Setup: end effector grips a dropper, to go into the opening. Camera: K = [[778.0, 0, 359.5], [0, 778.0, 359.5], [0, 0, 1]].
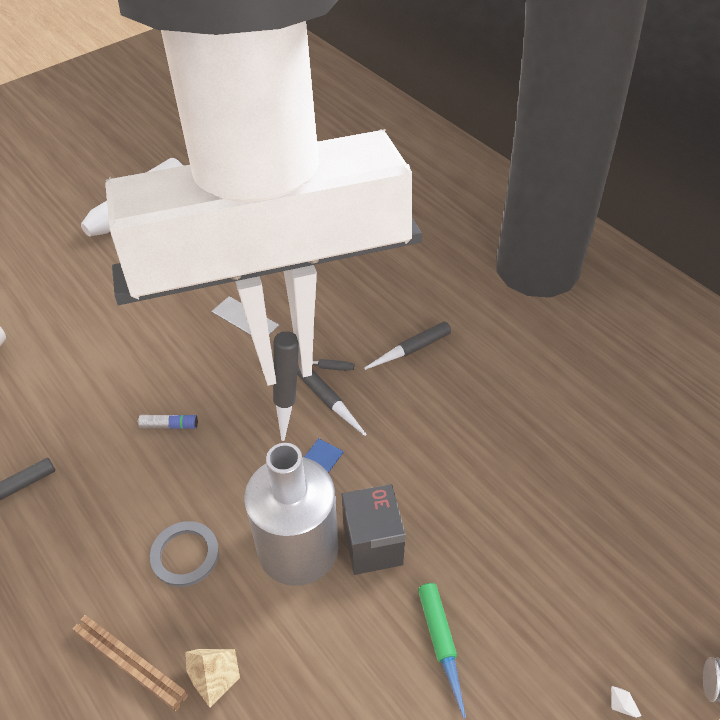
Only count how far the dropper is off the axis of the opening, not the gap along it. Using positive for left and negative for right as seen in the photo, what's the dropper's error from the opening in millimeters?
-1.0 mm

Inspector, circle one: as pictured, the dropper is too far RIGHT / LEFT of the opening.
Right

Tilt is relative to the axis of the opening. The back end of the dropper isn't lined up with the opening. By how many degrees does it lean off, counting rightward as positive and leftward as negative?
+6°

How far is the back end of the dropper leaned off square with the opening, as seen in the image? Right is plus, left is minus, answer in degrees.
6°

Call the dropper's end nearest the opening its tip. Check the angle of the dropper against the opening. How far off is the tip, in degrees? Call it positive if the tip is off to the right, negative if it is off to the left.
-6°
